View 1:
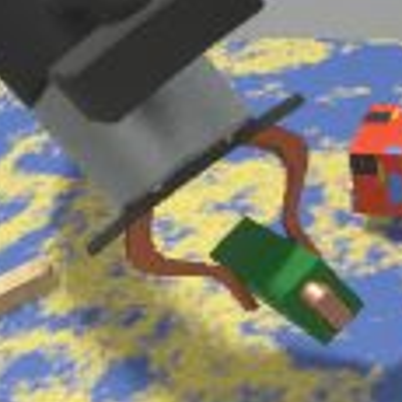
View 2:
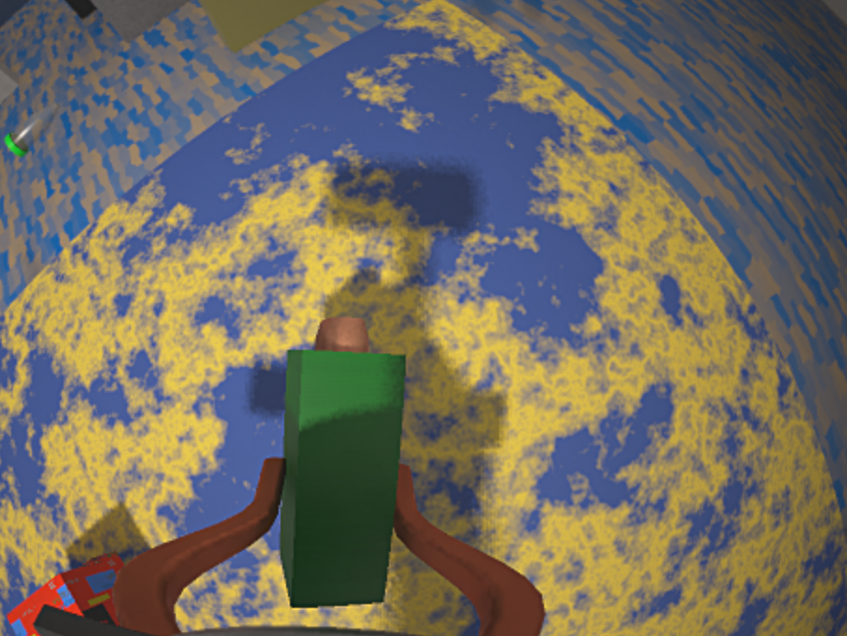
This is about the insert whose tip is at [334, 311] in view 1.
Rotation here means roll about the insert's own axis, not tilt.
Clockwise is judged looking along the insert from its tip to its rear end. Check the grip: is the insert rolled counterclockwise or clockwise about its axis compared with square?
Counterclockwise
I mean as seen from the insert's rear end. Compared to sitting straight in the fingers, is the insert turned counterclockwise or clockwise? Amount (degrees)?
12° clockwise
